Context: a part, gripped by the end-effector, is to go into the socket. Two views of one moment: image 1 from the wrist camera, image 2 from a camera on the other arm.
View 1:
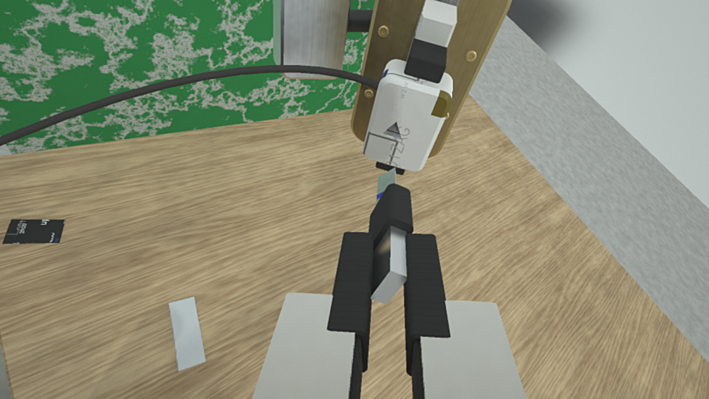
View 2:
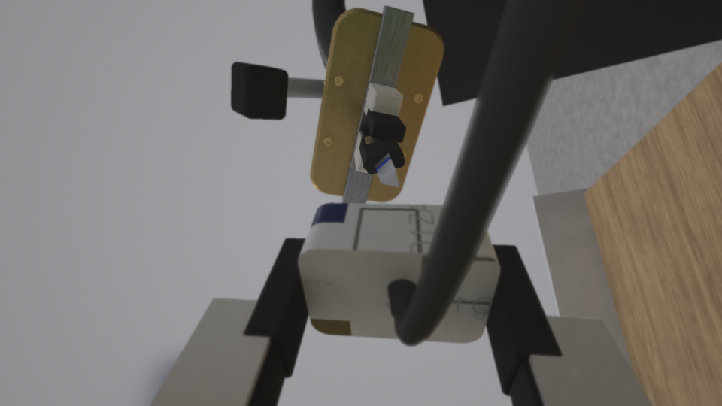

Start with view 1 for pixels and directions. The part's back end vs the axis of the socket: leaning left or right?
Right
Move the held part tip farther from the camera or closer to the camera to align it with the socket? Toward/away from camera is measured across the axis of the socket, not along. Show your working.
View 1: tip at [389, 176], socket at [393, 131]
View 2: tip at [392, 180], socket at [402, 234]
Let g be the gap along the axis, d the offset away from view 1's camera, and s the offset to the right in view 1
s ≈ 2.9 mm
In view 1 it looks 14.5 mm out along the axis: 0.54 g + 0.84 d - 0.02 s = 14.5
In view 2 it looks 18.5 mm out along the axis: 0.64 g - 0.07 d - 0.76 s = 18.5
Solving: g = 32.0 mm, d = -3.2 mm
Answer: Farther
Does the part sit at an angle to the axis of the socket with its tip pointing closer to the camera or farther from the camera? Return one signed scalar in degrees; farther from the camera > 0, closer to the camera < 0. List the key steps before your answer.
Tip at [389, 176]
30 mm back along its center line: [389, 234]
If it were straight, that would be at [373, 245]
The difference has a component of 12.1 px closer to the camera
At about 2.31 px/mm, that's 12.1 / 2.31 = 5.2 mm
Its back end leans asin(5.2 / 30) = 10° that way, so its tip points farther from the camera
Answer: +10
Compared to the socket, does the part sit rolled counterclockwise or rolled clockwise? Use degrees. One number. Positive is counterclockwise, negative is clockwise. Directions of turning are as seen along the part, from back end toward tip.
-11
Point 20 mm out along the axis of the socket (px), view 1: [385, 160]
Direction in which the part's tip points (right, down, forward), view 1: [0.10, -0.58, 0.81]
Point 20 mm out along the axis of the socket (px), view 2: [402, 192]
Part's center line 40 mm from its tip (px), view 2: [377, 143]
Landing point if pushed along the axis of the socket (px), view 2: [389, 241]
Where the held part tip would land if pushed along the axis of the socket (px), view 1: [401, 126]
